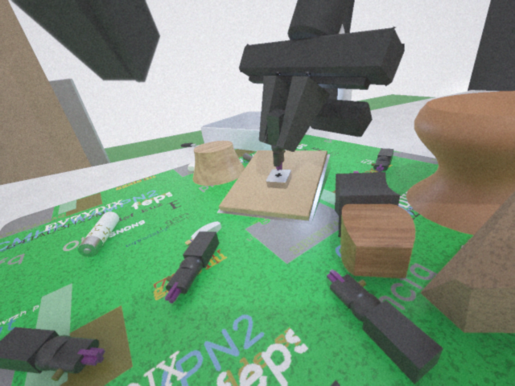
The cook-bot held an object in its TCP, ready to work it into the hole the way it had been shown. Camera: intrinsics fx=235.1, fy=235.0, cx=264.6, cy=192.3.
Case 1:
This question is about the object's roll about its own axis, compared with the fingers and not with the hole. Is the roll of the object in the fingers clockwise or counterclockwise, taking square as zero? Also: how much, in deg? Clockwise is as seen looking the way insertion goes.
Can't tell exactly from this view: probably between 27 deg clockwise and 37 deg counterclockwise. I'd look again from closer, or from another side.

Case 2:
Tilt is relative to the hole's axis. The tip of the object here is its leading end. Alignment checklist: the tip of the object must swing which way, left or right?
right

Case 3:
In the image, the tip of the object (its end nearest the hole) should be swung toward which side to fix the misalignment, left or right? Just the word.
right

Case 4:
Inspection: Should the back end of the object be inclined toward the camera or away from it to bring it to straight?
The back end should be inclined 3° away from the camera.

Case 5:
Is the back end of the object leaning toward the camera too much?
Yes

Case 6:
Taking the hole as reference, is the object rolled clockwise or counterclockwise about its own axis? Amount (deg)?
Hard to tell from this view: somewhere between 23 deg clockwise and 40 deg counterclockwise. I'd look again from closer, or from another side.
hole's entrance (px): (278, 175)
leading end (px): (279, 169)
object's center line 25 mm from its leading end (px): (278, 147)
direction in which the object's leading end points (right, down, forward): [0.07, 0.75, 0.66]
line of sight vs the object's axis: 55 deg
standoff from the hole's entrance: 4 mm
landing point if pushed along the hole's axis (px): (279, 172)
